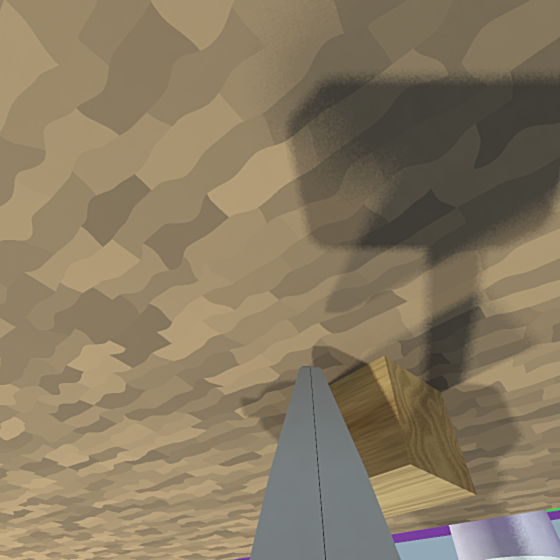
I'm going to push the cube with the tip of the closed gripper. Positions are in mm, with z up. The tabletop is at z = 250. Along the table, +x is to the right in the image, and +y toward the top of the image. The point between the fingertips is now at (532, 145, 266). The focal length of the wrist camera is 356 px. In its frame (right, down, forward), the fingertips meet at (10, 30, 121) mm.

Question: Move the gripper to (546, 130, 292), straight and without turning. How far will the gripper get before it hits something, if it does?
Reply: All the way

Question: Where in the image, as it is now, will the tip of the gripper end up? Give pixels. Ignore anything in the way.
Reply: (356, 469)
